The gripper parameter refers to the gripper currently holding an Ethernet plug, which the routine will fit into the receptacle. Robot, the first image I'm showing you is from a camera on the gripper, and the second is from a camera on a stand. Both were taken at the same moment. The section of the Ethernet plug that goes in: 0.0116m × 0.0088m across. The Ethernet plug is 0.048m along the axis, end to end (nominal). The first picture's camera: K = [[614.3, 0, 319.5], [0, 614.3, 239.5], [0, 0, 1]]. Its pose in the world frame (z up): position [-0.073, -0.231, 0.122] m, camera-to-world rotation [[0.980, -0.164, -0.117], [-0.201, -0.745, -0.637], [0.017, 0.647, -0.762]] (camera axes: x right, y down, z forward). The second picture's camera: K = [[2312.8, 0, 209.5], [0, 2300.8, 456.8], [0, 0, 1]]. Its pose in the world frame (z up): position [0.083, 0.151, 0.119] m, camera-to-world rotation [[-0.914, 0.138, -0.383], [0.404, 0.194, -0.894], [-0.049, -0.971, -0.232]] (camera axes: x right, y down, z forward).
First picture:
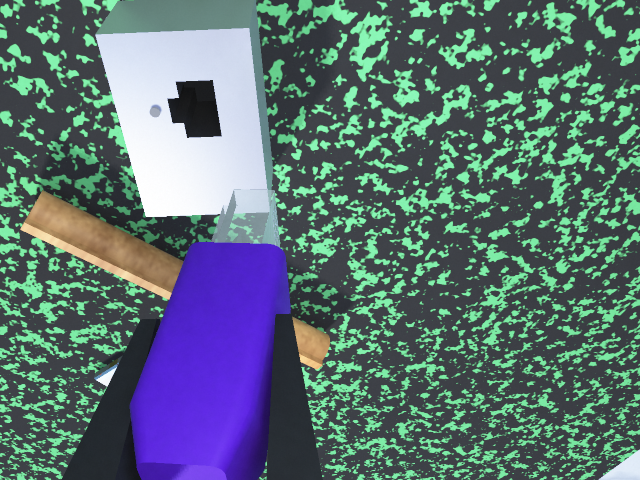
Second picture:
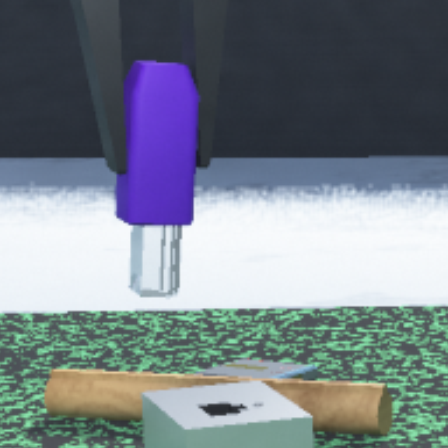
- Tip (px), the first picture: (258, 217)
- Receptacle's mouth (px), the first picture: (199, 109)
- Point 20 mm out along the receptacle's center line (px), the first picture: (183, 168)
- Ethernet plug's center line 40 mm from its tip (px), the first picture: (203, 427)
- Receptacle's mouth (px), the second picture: (219, 409)
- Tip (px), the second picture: (150, 293)
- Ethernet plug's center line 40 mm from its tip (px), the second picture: (158, 100)
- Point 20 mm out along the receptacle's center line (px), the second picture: (214, 315)
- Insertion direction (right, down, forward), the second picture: [0.05, 0.97, 0.23]
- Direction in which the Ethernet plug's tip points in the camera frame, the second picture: [-0.05, 0.98, 0.21]
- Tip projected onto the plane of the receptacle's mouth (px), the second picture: (156, 408)
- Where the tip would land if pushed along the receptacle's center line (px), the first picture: (265, 139)
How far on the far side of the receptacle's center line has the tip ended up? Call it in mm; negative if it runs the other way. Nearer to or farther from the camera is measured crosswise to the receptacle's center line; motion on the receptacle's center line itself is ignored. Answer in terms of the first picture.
3.5
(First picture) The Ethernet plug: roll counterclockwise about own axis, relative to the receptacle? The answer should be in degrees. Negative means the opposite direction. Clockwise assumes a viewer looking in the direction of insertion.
0
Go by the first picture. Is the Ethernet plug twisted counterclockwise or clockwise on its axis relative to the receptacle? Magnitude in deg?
0°
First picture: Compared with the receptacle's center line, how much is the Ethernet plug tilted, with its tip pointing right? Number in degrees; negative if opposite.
6
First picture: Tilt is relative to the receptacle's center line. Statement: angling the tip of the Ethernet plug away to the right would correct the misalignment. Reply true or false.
false
